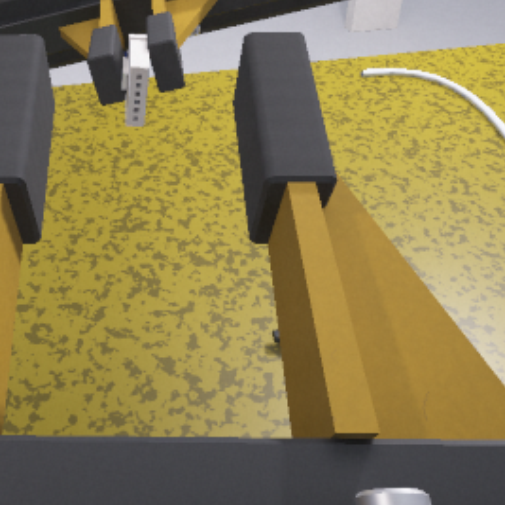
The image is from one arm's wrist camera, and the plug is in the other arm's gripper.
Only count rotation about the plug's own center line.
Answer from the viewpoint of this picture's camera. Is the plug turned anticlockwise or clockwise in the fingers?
Clockwise
